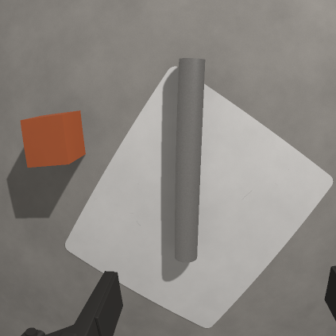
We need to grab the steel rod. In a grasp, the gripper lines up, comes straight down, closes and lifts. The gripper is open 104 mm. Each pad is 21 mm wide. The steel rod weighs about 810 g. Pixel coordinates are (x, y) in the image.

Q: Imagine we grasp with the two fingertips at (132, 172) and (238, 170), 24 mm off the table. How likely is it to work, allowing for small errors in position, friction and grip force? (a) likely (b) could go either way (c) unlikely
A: c
